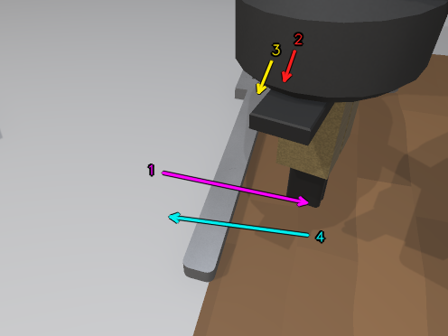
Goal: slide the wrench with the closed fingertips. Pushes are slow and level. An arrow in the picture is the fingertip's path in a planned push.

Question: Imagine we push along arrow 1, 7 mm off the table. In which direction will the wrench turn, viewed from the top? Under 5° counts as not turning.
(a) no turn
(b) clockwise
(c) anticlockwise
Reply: c

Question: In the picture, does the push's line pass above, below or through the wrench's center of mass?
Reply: Below it

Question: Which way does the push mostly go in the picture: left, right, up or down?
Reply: right

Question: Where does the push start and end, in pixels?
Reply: From (163, 172) to (306, 202)
